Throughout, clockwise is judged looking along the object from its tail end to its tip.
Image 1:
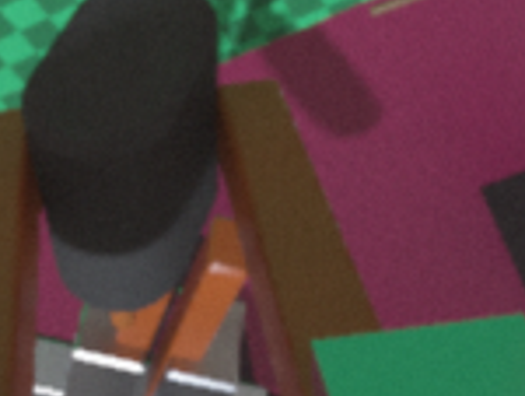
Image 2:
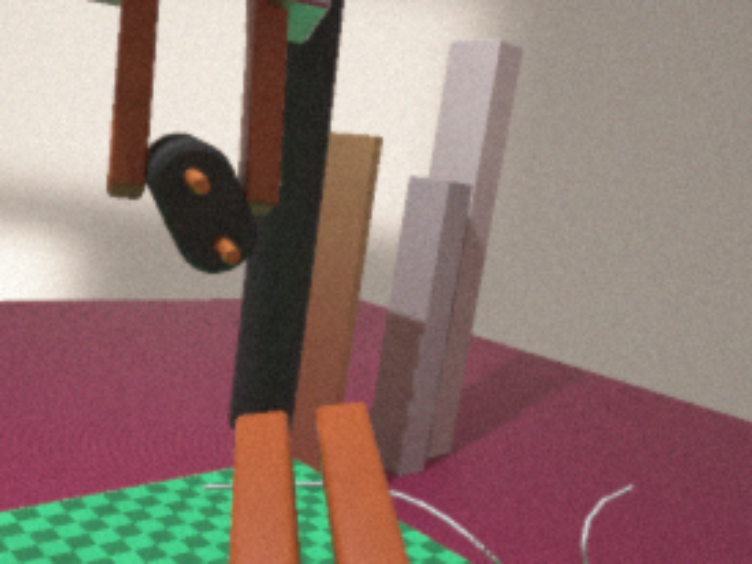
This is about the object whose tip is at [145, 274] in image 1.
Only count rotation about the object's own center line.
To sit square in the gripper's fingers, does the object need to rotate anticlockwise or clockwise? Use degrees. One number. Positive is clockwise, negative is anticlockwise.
-30
